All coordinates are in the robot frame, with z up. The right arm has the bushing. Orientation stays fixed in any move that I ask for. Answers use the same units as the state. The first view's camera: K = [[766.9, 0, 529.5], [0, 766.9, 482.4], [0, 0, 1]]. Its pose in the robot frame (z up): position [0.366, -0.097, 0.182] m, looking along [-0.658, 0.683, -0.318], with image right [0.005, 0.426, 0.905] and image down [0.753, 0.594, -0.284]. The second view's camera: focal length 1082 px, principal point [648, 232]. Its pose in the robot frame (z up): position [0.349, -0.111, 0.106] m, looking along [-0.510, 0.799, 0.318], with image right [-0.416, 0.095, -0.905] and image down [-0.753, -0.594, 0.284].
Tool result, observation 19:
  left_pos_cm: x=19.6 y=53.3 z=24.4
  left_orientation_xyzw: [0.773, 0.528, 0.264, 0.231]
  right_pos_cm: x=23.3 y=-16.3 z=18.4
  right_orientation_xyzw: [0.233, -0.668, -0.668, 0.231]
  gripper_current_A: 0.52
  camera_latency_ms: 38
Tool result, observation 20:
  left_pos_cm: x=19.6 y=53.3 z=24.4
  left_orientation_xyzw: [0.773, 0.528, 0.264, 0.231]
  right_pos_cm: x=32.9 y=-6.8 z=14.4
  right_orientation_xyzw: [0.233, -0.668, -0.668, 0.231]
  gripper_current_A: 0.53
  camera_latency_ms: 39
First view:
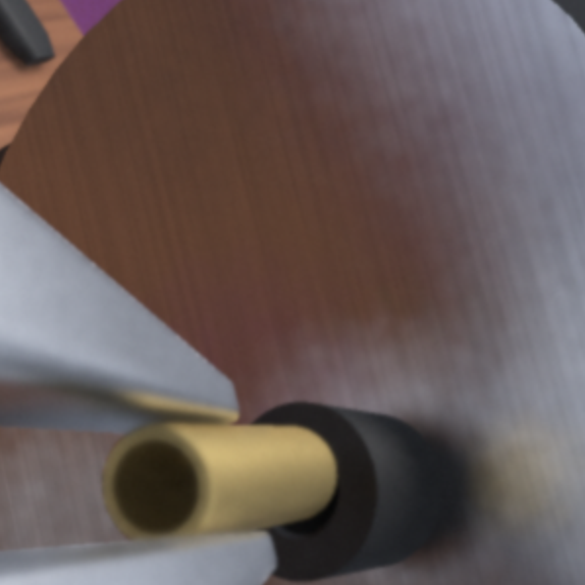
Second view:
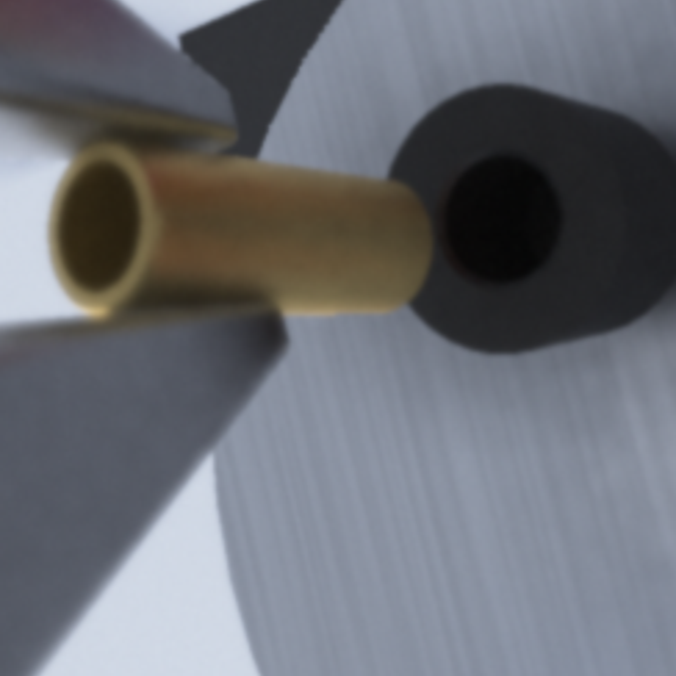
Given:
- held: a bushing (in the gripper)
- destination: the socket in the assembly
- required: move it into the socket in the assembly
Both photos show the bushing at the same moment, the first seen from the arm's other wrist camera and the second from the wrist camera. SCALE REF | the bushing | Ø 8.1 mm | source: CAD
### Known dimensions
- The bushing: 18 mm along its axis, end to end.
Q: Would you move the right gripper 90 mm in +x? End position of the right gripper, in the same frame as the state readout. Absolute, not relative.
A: x=41.9 y=-6.8 z=14.4
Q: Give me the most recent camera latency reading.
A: 39 ms
